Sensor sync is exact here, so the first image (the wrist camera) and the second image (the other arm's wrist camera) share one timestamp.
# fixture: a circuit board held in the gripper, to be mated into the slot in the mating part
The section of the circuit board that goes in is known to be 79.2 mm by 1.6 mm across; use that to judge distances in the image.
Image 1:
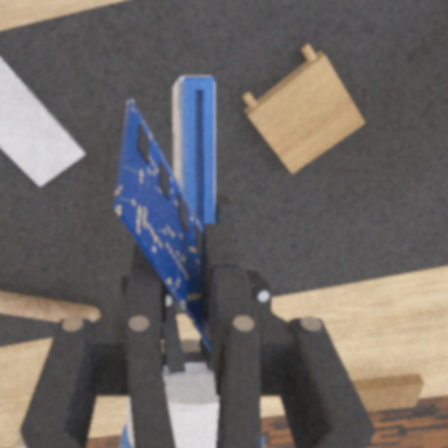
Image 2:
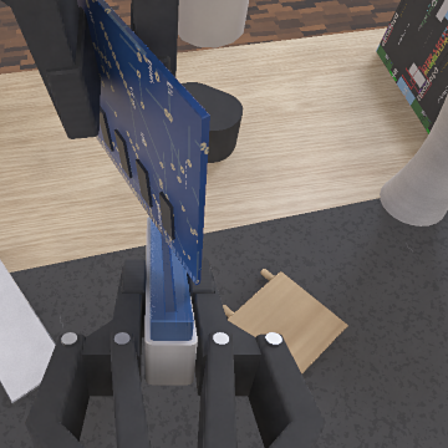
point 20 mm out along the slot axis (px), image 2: [167, 194]
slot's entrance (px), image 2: [166, 247]
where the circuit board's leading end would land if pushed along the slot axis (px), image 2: [140, 244]
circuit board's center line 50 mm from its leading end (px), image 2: [113, 54]
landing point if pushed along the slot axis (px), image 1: [175, 191]
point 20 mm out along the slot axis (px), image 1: [209, 198]
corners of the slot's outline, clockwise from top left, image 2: [159, 207], [166, 207], [177, 311], [165, 311]

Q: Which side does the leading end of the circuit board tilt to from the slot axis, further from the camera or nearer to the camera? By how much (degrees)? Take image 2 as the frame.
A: further, 30 deg

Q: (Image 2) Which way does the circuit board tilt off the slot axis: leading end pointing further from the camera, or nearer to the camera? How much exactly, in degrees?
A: further, 30 deg

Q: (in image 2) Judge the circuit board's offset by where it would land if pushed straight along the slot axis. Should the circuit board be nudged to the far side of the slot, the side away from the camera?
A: No

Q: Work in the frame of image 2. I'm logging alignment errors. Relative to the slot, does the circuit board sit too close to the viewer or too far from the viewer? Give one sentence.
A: It sits too far from the viewer.

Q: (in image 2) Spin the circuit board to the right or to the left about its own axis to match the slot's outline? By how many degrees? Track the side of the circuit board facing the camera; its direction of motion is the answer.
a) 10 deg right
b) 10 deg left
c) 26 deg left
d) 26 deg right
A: c
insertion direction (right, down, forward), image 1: [-0.08, -0.21, 0.97]
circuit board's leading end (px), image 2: [139, 197]
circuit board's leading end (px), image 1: [182, 194]

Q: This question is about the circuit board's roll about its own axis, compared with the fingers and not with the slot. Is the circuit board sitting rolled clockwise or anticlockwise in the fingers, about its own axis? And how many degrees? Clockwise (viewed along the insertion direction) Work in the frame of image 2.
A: anticlockwise, 26 deg

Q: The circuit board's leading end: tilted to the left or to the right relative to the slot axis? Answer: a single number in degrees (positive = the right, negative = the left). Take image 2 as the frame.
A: 5
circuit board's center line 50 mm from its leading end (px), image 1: [187, 289]
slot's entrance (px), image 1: [200, 195]
